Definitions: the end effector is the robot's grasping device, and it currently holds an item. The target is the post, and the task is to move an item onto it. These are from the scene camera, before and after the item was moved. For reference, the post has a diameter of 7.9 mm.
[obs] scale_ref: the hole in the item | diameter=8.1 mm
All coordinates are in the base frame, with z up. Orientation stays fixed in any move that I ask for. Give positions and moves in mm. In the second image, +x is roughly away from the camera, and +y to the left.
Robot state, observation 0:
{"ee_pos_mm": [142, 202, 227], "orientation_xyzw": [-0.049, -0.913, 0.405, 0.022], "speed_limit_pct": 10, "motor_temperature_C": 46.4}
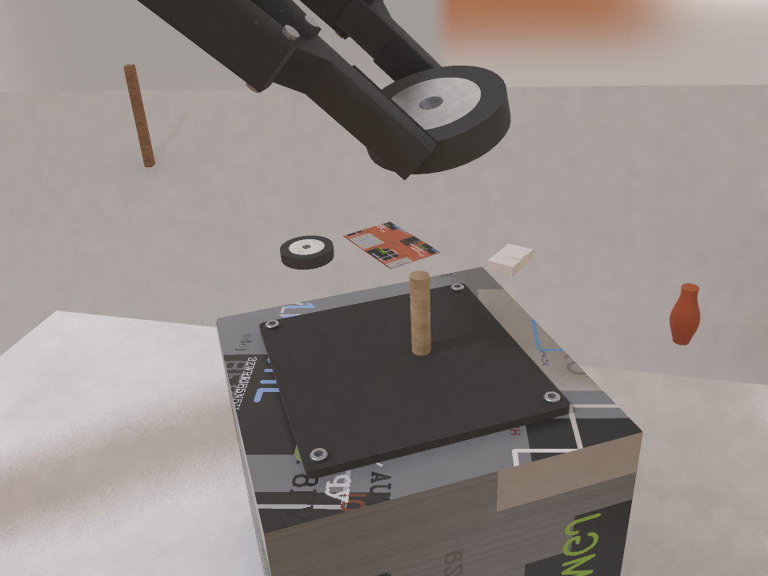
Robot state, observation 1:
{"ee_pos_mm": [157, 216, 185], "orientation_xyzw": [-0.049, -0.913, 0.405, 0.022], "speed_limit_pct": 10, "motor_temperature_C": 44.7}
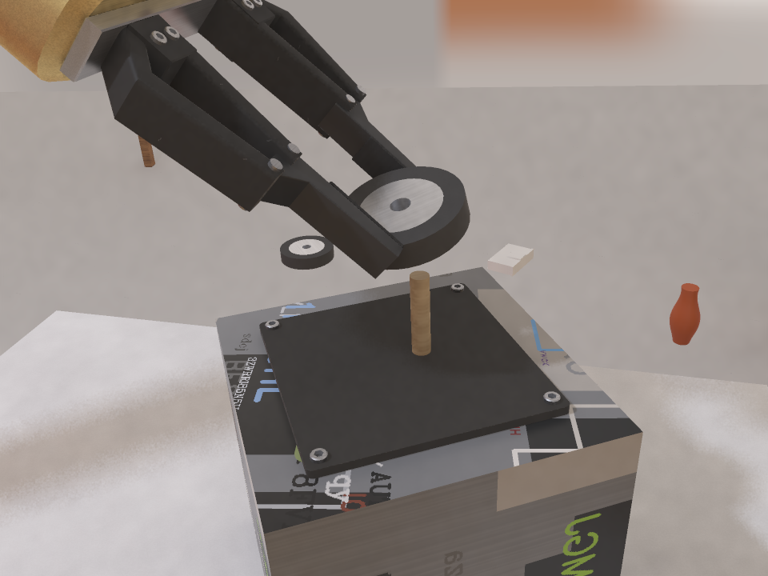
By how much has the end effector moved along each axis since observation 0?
[15, 14, -42]
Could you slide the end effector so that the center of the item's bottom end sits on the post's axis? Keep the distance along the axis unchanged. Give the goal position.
[157, 212, 185]
